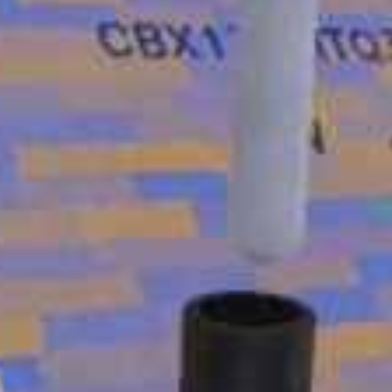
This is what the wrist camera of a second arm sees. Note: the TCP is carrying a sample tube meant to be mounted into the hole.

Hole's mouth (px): [248, 309]
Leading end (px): [263, 261]
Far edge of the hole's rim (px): [249, 294]
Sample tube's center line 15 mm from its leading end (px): [270, 135]
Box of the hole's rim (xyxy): [197, 294, 300, 326]
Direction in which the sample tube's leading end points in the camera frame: [-0.01, 0.95, 0.30]
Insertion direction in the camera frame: [-0.01, 0.95, 0.30]
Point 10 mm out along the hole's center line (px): [252, 228]
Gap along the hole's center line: 6 mm
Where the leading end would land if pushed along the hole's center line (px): [261, 308]
